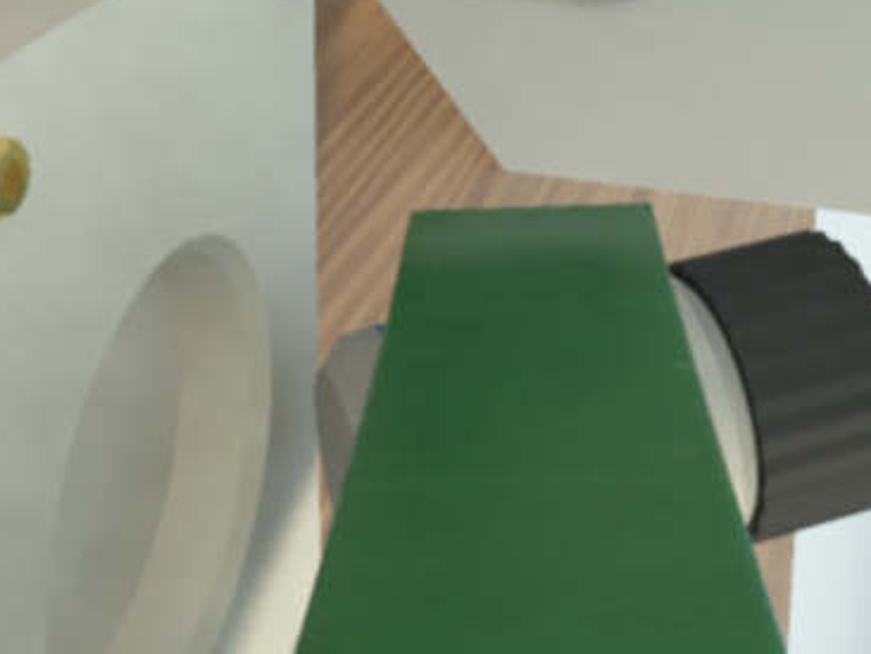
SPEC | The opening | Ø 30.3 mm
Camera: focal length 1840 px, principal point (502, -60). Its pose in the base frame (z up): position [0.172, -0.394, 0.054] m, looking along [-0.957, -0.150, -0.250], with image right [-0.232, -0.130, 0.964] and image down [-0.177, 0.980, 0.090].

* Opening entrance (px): (173, 491)
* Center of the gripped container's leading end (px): (348, 498)
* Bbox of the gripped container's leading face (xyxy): [314, 369, 385, 632]
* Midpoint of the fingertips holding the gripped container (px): (536, 350)
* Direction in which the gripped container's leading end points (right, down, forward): [-0.94, 0.17, -0.29]
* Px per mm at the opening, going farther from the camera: 5.9
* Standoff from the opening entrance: 6.9 mm
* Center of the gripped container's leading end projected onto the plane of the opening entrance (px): (257, 482)
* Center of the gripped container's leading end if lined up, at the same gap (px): (273, 509)
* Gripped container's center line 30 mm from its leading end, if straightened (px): (771, 572)
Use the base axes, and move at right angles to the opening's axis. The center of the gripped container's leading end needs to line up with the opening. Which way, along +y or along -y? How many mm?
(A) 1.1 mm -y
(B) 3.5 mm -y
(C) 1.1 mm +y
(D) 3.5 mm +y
A
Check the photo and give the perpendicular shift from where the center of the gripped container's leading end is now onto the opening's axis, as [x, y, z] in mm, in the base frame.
[15.5, -1.1, 0.0]
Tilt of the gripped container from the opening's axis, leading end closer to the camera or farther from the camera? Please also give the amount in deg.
Closer, 26°
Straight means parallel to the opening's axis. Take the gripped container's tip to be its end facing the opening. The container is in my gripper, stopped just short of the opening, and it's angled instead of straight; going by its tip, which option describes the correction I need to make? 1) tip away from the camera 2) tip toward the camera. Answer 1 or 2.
1
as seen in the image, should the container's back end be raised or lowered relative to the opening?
it should be lowered.
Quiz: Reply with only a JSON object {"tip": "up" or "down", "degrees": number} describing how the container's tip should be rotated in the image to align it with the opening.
{"tip": "up", "degrees": 24}
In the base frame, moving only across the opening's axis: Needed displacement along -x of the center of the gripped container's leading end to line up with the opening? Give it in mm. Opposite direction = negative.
-15.5
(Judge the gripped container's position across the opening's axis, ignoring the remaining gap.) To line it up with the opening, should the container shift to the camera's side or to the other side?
the camera's side
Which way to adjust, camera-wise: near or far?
Near.
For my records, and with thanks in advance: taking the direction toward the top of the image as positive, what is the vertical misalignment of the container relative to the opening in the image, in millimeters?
+1.5 mm
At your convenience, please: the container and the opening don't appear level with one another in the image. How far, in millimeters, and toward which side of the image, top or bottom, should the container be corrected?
Toward the bottom, 1.5 mm
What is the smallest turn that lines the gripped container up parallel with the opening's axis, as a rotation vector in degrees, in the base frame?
[-20, 28, 0]
